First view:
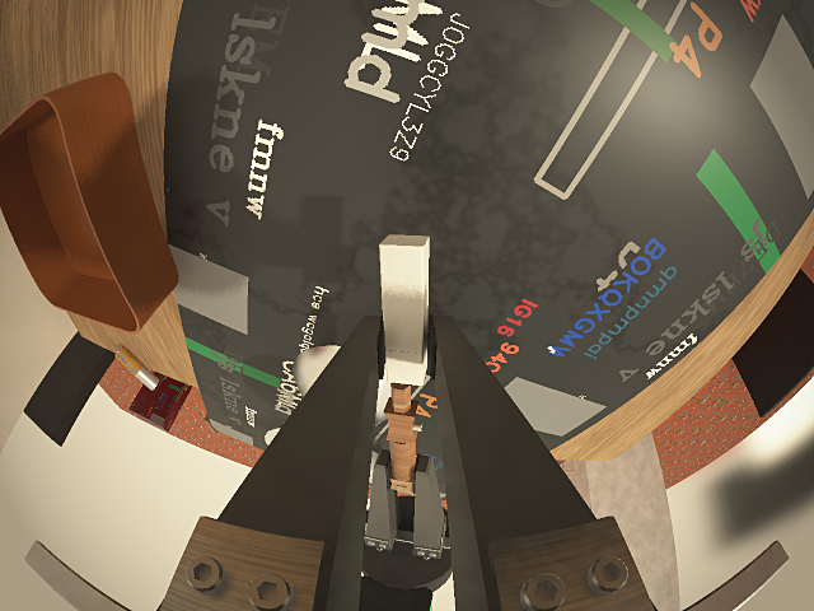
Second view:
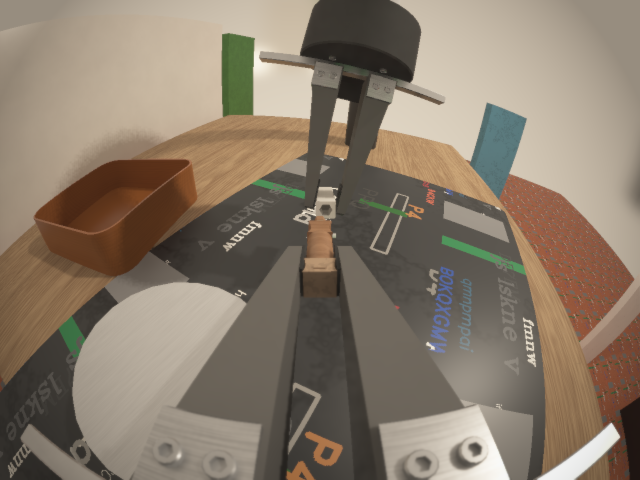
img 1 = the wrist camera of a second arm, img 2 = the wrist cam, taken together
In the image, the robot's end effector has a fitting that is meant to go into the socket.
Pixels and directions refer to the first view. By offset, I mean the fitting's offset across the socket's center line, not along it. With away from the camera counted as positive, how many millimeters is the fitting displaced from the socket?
5.4 mm
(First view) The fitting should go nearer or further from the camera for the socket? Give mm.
Nearer, 5.4 mm.
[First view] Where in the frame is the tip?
[400, 383]
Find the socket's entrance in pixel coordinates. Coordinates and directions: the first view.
[407, 373]
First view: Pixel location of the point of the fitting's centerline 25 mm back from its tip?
[402, 426]
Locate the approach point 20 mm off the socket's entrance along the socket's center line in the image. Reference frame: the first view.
[408, 412]
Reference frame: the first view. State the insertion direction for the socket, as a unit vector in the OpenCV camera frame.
[-0.02, -0.89, -0.45]
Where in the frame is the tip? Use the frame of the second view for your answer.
[319, 221]
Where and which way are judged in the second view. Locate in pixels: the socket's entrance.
[325, 209]
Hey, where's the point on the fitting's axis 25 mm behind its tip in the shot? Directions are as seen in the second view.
[319, 236]
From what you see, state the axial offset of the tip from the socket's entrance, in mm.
9.5
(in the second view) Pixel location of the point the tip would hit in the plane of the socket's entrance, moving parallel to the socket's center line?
[319, 216]
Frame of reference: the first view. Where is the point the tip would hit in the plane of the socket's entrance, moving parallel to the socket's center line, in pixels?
[399, 364]
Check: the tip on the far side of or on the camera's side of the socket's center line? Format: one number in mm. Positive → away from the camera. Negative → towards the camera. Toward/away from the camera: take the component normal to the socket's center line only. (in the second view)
4.5
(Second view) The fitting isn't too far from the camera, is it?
Yes, it is.
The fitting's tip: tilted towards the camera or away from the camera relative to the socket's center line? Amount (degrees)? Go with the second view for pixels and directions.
0°
